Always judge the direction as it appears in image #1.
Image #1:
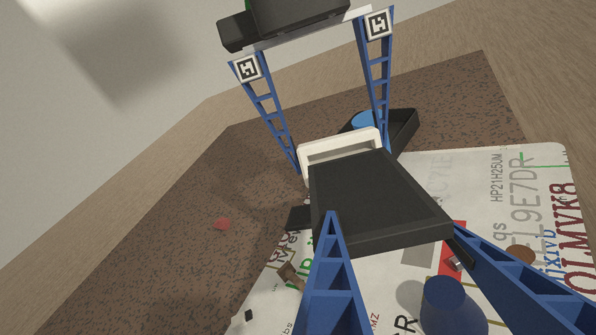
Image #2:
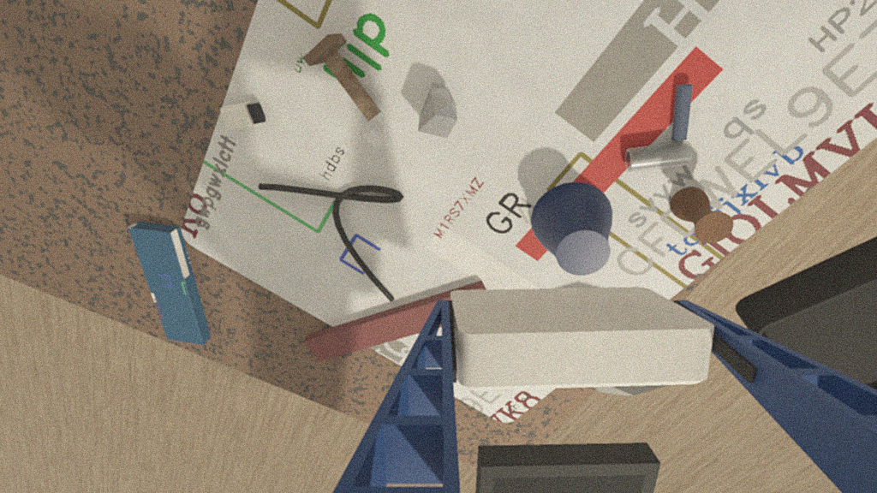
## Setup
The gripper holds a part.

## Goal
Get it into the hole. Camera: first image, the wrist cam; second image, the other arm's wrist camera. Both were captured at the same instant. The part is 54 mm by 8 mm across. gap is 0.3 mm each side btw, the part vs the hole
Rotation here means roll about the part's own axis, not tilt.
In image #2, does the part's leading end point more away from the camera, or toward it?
toward

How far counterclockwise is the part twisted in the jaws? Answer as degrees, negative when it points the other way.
16

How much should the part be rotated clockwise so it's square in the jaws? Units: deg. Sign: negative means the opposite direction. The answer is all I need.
16

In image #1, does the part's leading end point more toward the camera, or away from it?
away
